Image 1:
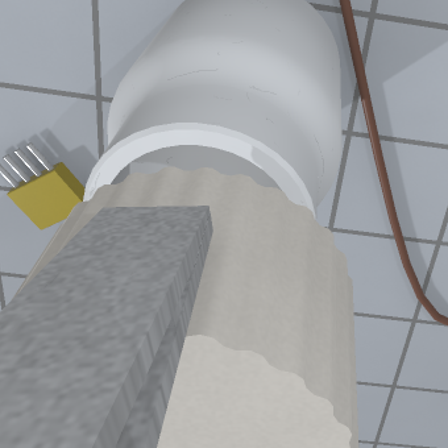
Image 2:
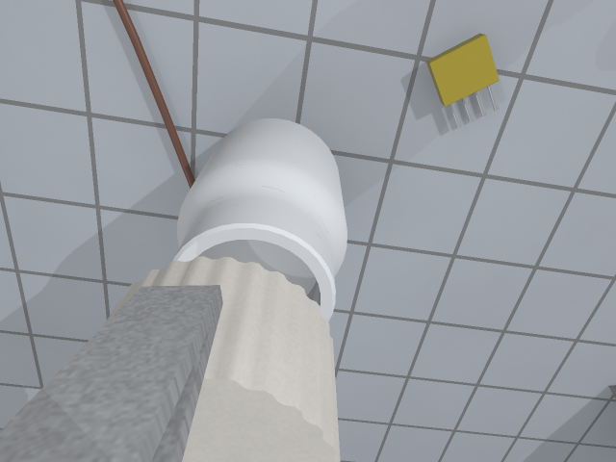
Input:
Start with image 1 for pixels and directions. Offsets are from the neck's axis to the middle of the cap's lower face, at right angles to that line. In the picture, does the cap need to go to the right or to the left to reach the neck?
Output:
It needs to go to the left.
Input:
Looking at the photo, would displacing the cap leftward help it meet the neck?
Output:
Yes
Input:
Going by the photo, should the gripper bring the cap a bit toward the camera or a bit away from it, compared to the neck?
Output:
A bit away from the camera, 1.5 mm.
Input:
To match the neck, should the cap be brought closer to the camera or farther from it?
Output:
Farther
